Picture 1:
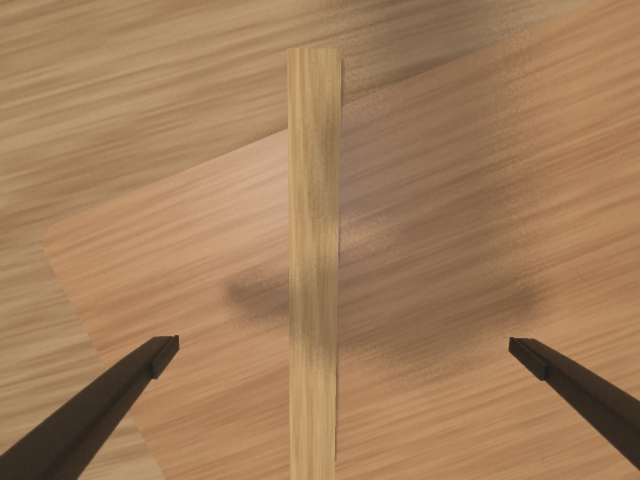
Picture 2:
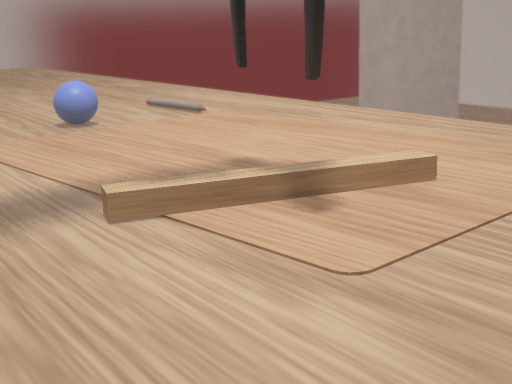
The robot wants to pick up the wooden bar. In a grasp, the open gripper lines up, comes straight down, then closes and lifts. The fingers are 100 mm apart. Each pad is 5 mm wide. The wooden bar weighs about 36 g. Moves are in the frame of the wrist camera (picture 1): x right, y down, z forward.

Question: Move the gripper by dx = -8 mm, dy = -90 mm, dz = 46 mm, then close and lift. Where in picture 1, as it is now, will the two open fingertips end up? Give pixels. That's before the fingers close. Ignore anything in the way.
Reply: (199, 97) and (437, 101)

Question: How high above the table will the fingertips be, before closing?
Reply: 6 mm

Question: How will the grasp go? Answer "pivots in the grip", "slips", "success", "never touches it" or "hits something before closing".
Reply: success
